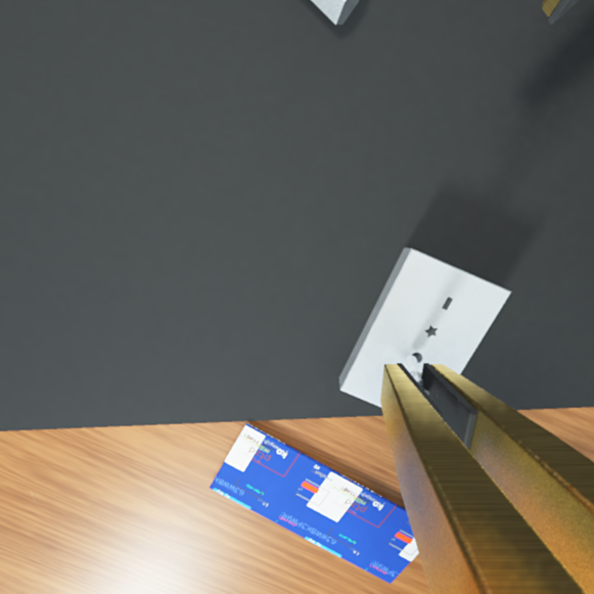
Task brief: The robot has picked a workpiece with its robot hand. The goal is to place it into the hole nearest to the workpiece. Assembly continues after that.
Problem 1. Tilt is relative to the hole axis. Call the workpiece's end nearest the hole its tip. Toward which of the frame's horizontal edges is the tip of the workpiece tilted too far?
Toward the bottom edge
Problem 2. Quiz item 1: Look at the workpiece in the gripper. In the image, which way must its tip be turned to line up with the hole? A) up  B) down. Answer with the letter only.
A
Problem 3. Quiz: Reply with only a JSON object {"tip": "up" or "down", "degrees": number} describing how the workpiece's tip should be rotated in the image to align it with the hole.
{"tip": "up", "degrees": 4}
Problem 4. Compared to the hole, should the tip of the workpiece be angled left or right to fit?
Left.
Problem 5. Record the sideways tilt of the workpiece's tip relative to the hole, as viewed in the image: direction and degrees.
Right, 8°
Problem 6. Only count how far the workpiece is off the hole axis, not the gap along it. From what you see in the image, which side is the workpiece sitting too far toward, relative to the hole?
The left
